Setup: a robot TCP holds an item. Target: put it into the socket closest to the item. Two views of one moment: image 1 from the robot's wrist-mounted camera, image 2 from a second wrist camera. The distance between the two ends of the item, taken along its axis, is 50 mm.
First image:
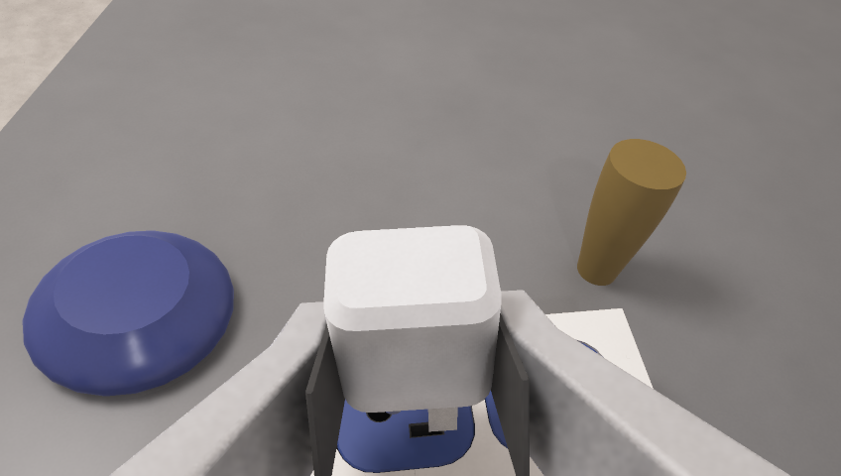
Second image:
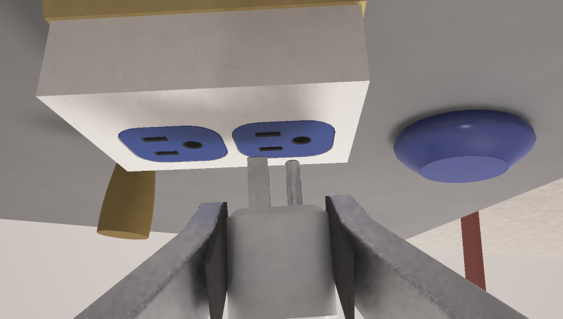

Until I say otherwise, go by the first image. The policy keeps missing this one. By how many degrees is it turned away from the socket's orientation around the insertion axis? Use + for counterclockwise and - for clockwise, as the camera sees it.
-3°

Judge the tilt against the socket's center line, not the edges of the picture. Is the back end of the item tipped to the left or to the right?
left

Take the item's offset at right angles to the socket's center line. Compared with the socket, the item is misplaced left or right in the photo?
Right

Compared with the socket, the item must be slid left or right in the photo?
Left

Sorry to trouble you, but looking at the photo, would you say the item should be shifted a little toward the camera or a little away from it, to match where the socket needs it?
away

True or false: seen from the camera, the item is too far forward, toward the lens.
True
